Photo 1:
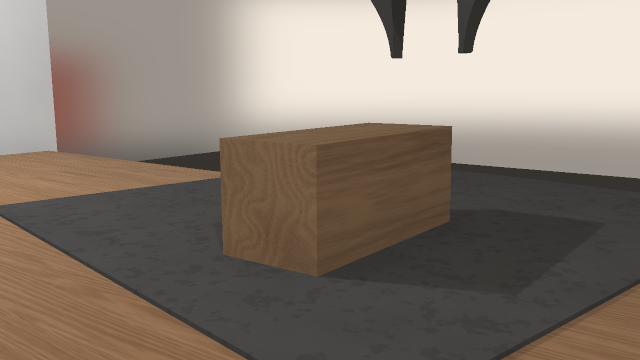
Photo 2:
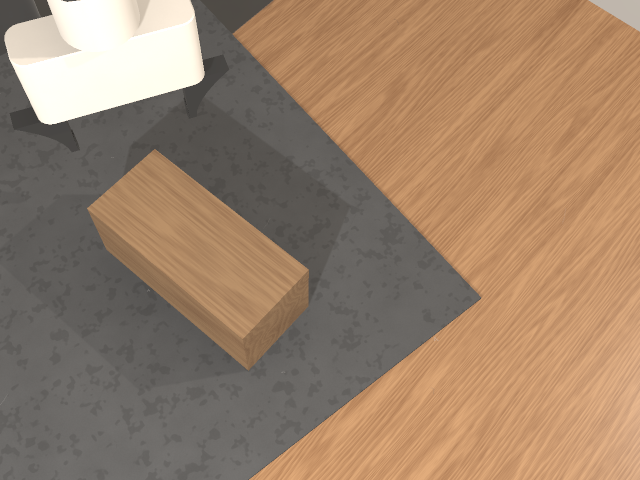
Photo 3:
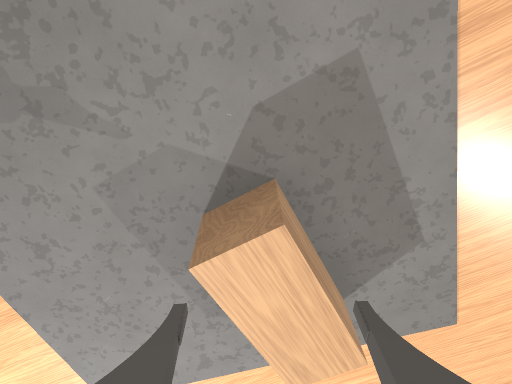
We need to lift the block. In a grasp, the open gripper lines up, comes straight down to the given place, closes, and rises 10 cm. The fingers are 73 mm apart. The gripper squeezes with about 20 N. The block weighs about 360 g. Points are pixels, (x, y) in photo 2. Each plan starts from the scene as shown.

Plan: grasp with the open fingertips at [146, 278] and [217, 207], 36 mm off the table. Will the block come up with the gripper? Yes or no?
Yes

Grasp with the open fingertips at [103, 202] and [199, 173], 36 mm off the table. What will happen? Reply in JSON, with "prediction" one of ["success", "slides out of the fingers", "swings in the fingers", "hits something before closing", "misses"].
{"prediction": "slides out of the fingers"}

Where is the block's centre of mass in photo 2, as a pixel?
[201, 259]

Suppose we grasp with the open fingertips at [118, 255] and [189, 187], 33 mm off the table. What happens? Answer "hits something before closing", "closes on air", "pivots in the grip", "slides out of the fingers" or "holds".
holds

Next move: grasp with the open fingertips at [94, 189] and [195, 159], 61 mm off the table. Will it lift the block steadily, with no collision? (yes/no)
no

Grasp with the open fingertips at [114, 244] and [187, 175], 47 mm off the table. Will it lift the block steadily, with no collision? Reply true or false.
true
